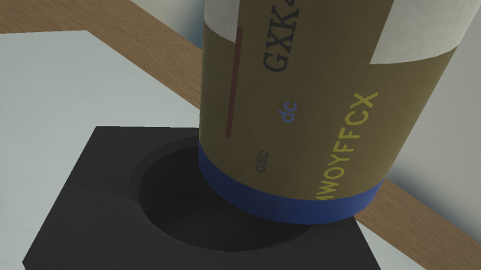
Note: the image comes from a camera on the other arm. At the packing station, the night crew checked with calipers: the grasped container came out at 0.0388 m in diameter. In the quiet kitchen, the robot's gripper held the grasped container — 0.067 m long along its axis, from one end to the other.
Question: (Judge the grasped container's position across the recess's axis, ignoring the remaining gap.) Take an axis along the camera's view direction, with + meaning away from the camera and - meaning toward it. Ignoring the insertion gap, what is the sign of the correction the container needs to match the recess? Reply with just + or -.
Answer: -

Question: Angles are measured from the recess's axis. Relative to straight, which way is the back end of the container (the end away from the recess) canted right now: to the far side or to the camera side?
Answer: Camera side

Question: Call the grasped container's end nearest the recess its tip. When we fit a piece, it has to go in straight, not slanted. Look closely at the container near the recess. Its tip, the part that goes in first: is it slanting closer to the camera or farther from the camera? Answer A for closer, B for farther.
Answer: B

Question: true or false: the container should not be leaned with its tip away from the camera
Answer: true

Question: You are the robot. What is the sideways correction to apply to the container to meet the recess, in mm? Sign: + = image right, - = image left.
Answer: -12.8 mm

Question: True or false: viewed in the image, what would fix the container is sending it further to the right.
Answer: False
